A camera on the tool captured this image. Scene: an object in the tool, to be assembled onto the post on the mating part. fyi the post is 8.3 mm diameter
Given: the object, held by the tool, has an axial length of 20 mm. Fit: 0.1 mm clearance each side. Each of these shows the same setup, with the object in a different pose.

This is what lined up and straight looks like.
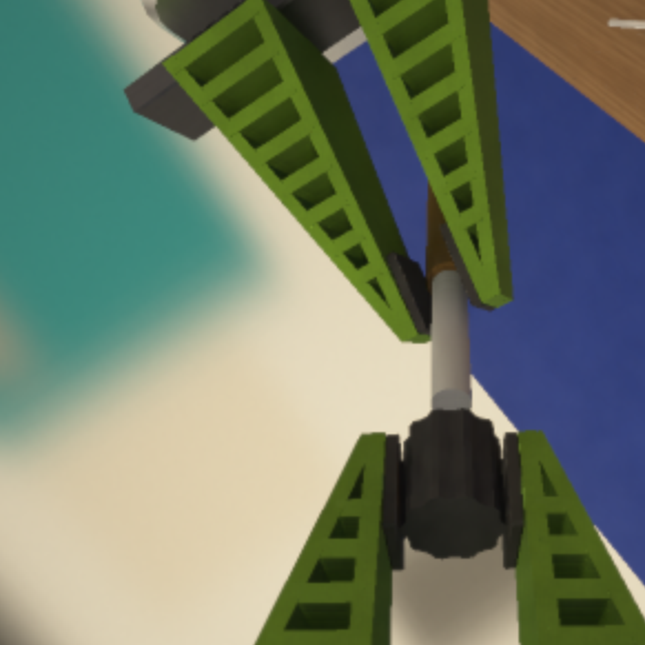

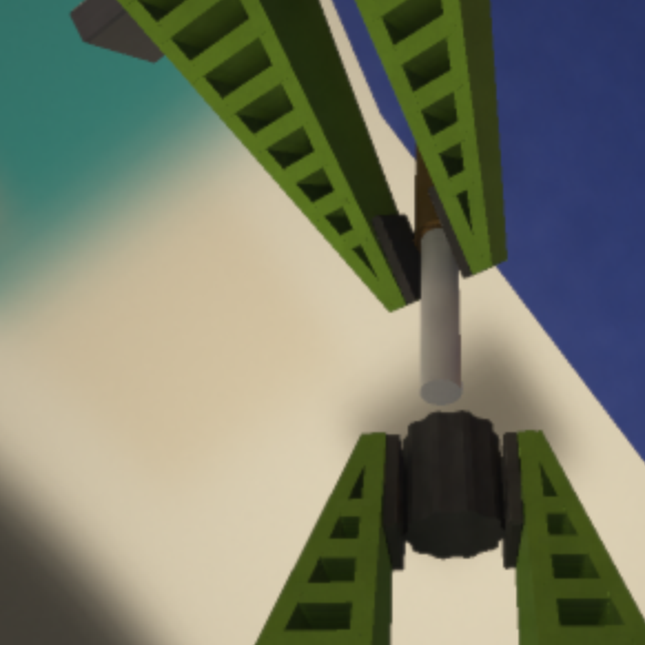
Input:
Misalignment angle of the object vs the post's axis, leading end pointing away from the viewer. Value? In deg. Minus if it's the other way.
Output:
3.3
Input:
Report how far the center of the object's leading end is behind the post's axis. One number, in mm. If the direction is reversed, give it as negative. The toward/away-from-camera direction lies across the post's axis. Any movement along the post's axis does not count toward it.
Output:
0.1
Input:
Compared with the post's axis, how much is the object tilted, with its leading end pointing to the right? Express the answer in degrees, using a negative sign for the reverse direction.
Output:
-1.2
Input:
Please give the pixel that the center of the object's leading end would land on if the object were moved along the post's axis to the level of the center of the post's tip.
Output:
(450, 393)

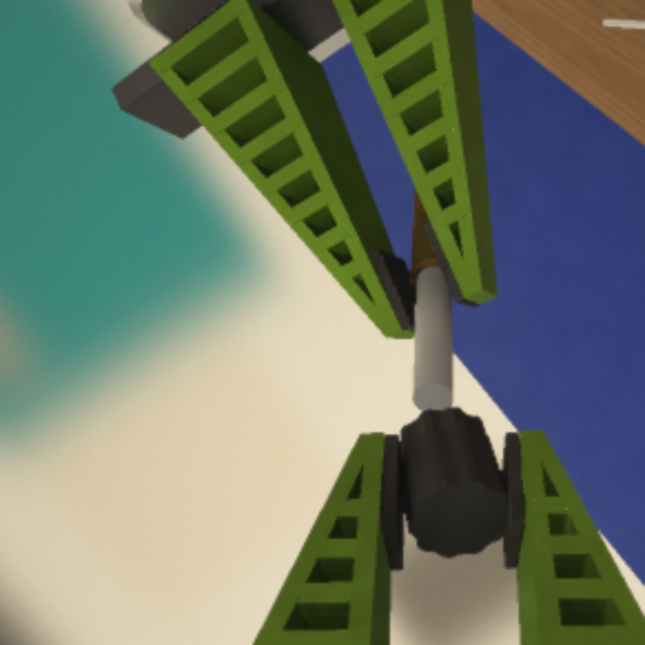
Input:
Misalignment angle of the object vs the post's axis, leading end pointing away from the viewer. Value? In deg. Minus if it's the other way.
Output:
7.1
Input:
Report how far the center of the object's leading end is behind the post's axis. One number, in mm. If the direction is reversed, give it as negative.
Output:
0.0
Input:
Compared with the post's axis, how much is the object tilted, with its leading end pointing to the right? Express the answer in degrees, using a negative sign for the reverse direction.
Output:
-8.6
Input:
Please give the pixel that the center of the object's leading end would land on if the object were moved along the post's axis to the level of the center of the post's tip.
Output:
(442, 398)

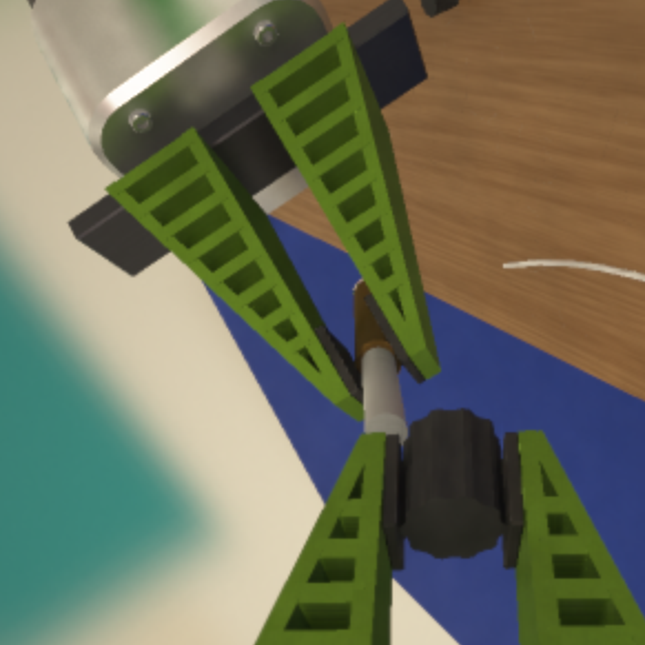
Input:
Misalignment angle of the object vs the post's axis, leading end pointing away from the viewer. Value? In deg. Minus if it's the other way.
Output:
-19.3
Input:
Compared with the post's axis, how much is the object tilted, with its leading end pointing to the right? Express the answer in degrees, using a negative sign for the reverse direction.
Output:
9.6
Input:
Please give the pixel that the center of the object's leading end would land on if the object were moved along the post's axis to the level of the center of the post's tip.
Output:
(447, 429)

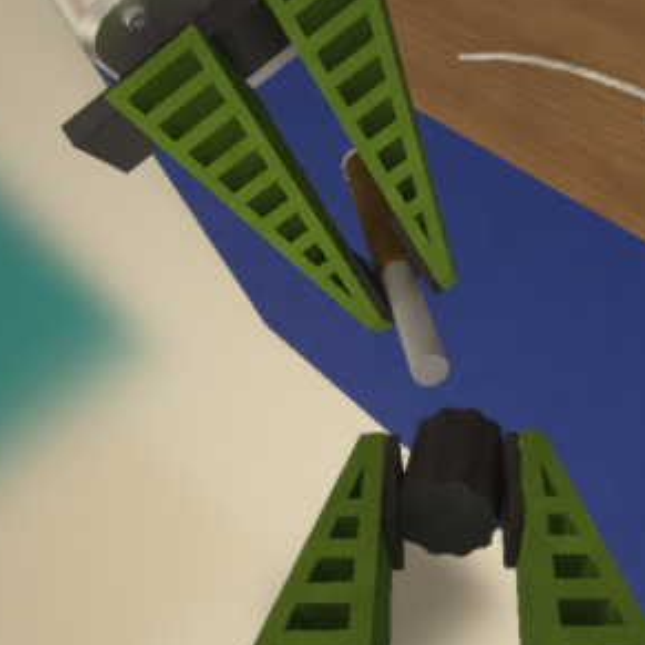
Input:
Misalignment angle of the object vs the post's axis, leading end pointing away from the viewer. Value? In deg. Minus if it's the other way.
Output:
10.6
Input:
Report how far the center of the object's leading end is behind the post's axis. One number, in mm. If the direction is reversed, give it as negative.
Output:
-2.5
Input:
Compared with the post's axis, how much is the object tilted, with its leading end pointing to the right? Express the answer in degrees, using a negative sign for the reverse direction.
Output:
18.3
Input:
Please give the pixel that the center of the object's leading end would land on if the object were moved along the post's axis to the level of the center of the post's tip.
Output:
(431, 360)

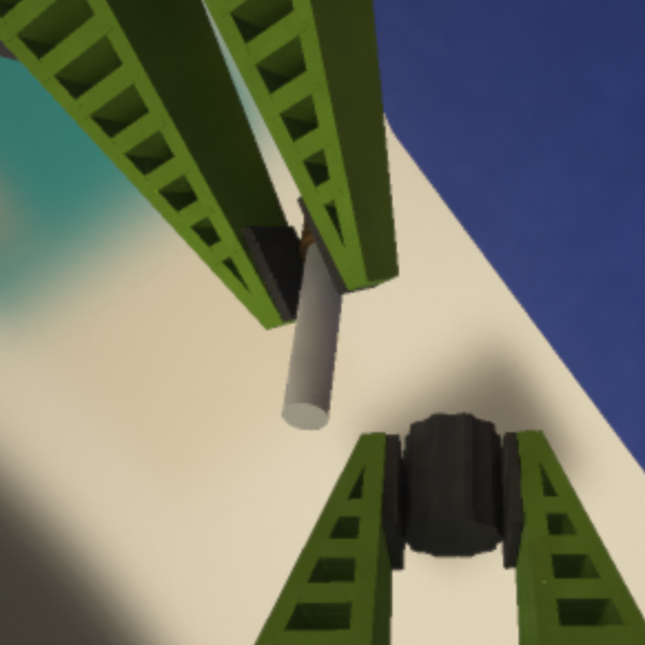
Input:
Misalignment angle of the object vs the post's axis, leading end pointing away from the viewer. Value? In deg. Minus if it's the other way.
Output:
-3.0
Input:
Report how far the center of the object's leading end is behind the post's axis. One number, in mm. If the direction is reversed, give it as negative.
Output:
2.0
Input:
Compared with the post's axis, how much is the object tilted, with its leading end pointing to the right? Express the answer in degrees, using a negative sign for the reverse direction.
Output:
-0.6
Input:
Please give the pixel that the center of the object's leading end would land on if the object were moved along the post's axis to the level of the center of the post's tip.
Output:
(452, 436)

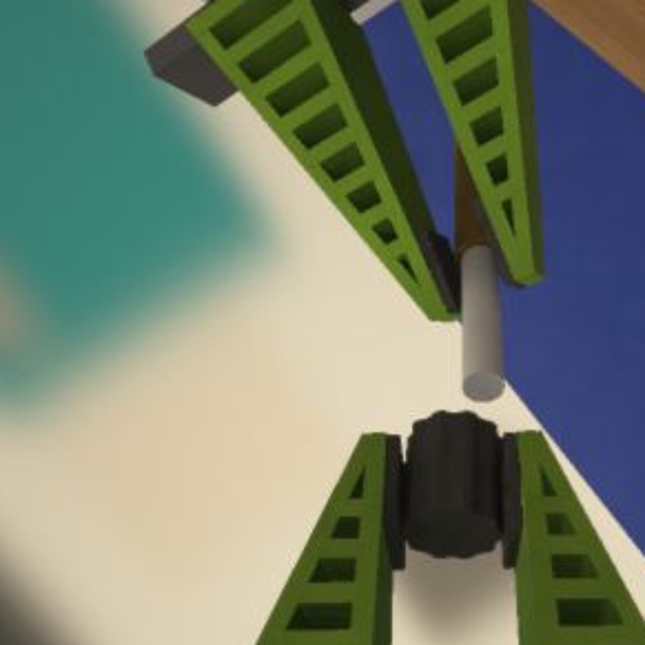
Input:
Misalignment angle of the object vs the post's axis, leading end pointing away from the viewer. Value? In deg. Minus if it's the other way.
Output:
-4.4
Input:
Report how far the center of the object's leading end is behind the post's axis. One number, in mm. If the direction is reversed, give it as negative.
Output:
3.7
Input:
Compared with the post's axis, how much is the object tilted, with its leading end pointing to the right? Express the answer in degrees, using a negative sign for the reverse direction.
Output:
2.1
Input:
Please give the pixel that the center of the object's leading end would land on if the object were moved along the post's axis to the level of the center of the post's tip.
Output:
(455, 401)

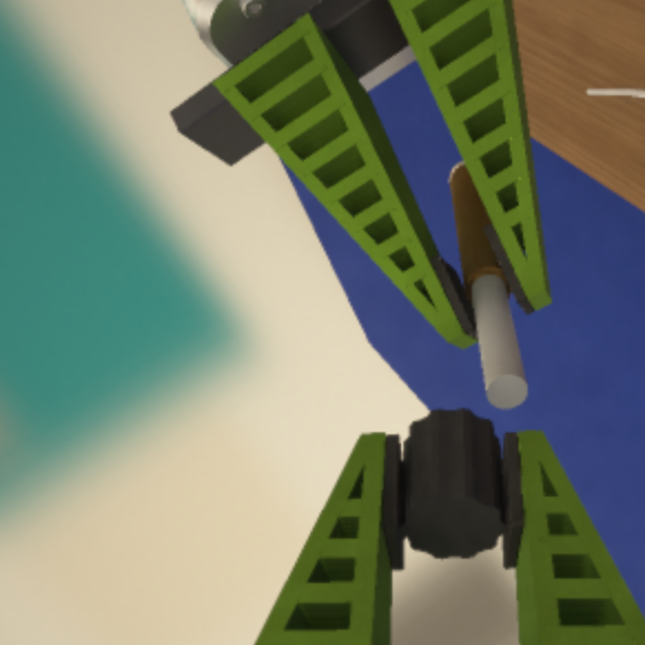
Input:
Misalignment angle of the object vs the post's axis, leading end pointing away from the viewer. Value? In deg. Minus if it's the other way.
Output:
-5.1
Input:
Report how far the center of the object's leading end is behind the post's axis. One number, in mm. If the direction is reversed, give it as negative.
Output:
1.1
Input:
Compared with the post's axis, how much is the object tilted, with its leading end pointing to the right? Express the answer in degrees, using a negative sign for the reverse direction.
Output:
3.1
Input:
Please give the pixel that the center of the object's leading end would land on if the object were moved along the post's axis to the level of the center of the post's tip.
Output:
(448, 404)
